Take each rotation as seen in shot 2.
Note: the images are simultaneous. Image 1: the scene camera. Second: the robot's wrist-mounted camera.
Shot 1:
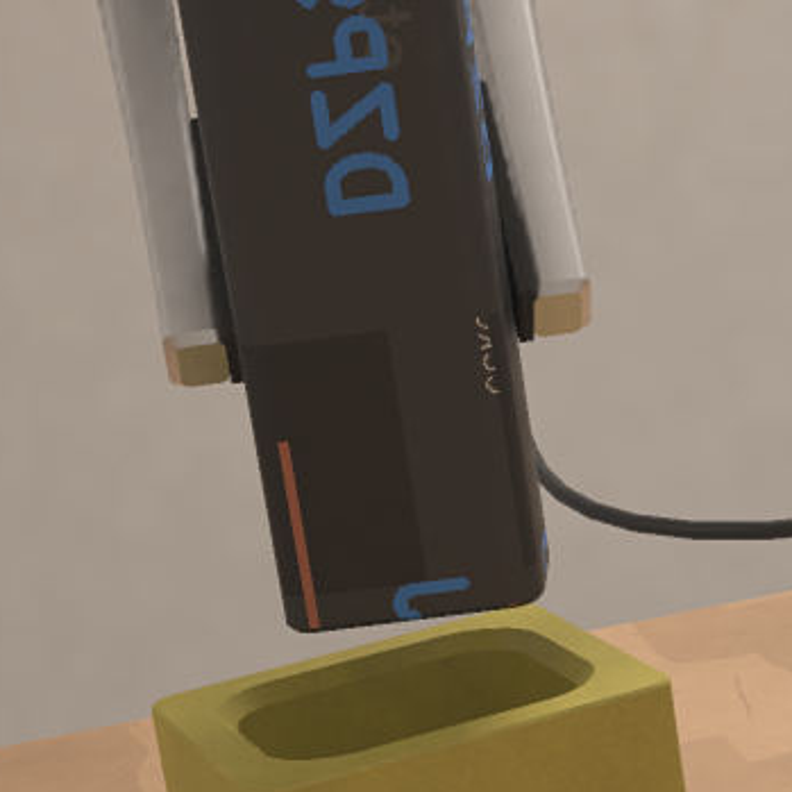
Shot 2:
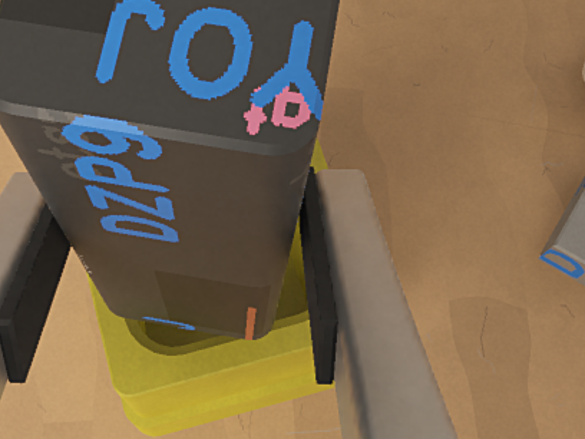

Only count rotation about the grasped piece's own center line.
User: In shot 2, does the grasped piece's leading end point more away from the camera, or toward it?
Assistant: away
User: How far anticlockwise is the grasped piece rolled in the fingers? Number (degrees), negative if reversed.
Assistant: -10
